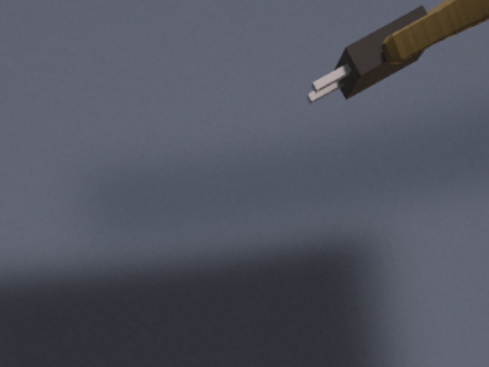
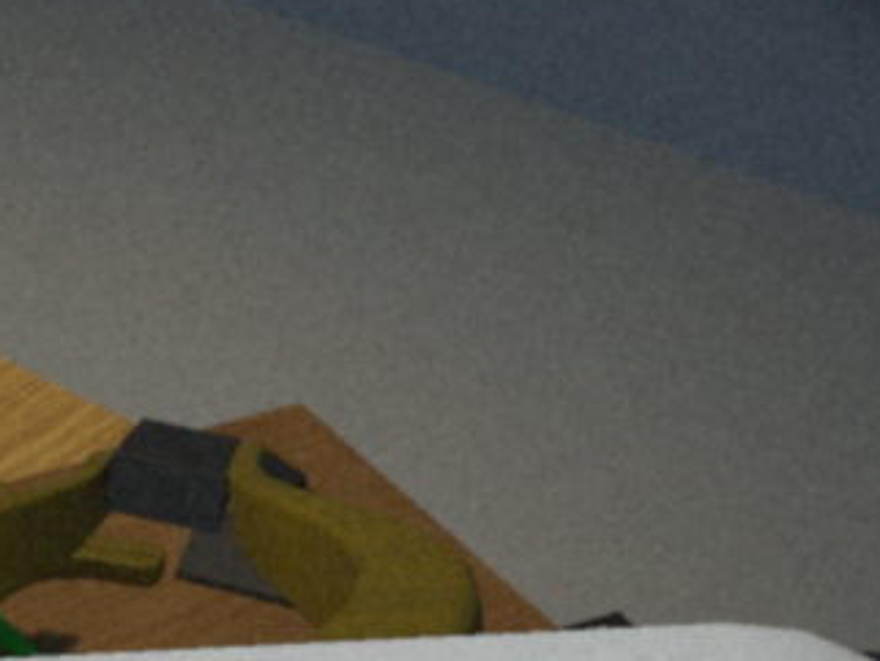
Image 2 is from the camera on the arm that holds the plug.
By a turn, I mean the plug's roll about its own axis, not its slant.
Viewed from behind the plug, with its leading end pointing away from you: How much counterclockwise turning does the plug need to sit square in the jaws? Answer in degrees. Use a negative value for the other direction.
16
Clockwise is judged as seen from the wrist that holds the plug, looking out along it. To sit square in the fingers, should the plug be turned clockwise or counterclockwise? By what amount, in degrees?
Counterclockwise, 16°
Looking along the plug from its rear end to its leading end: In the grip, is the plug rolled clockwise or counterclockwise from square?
Clockwise
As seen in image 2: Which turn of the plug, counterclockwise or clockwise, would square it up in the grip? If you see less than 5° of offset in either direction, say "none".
Counterclockwise
